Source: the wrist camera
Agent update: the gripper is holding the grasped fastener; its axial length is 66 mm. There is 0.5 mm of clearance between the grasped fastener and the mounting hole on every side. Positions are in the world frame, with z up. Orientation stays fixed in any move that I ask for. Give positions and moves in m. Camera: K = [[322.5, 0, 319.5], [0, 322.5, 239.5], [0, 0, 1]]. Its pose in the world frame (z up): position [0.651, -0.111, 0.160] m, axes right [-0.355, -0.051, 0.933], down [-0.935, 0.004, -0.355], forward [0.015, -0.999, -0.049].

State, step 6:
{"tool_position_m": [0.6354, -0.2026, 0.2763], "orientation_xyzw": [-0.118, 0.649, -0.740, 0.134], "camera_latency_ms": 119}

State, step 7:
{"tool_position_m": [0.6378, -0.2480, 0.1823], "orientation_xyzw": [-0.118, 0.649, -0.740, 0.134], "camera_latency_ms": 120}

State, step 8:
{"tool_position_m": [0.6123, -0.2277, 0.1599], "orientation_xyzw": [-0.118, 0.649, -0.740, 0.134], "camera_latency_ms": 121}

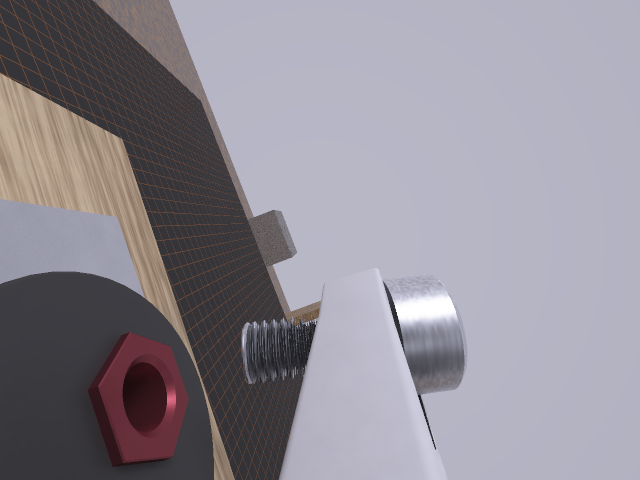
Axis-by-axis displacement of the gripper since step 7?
[-0.0255, 0.0203, -0.0224]
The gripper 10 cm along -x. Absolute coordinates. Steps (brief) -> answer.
Now at [0.6123, -0.2277, 0.1599]
Move by [-0.1000, 0.0000, 0.0000]
x: 0.6123 - 0.1000 = 0.5123
y: -0.2277 + 0.0000 = -0.2277
z: 0.1599 + 0.0000 = 0.1599
Answer: [0.5123, -0.2277, 0.1599]
